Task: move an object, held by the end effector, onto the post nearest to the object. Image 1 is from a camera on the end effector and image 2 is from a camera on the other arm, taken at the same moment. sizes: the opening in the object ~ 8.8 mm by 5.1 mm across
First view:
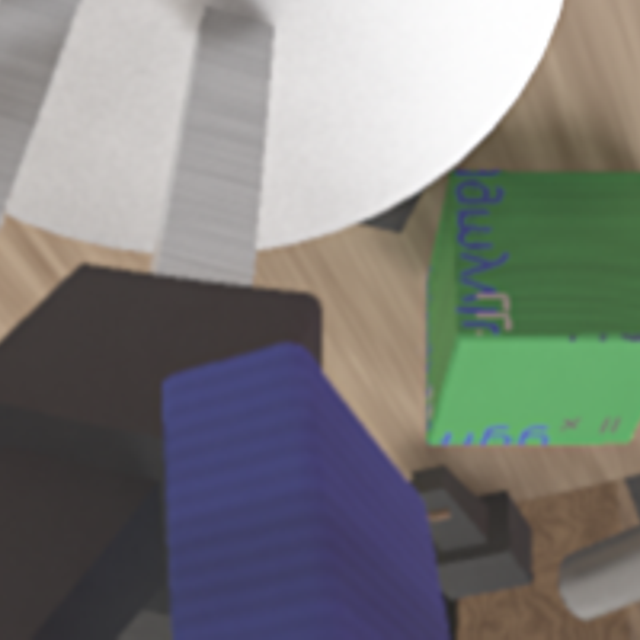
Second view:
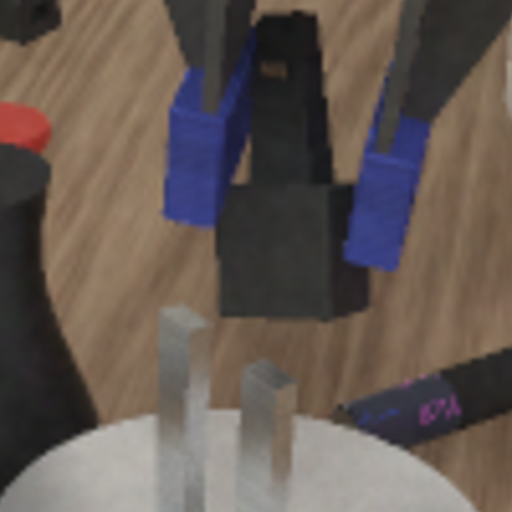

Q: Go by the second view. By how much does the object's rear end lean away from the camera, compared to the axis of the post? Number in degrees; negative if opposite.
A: 20
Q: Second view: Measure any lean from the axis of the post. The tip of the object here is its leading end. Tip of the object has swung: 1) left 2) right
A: 2
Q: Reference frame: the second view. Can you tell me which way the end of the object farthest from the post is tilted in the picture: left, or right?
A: Left
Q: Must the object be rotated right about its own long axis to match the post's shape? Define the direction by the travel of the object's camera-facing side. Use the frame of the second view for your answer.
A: No
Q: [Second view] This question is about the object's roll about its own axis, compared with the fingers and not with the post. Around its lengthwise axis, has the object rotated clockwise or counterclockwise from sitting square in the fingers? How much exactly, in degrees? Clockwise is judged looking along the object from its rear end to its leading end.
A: 20 degrees clockwise
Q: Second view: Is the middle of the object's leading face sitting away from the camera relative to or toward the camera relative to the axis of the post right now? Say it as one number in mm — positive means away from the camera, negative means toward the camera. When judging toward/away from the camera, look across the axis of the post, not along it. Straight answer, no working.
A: 3
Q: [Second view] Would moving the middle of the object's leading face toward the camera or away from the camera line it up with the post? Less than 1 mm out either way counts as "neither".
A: Toward
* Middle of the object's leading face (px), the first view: (199, 363)
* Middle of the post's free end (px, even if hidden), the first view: (195, 305)
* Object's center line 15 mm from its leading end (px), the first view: (116, 474)
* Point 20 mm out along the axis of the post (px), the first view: (165, 491)
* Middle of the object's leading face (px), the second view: (295, 312)
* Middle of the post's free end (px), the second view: (270, 374)
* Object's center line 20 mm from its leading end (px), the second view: (291, 182)
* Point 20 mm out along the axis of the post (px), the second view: (278, 260)
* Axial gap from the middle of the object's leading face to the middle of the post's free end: 10 mm
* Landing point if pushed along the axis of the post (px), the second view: (290, 367)
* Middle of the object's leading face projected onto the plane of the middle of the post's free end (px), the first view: (212, 275)
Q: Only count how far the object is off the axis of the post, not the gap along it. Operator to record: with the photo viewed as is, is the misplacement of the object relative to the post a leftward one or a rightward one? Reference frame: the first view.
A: Rightward
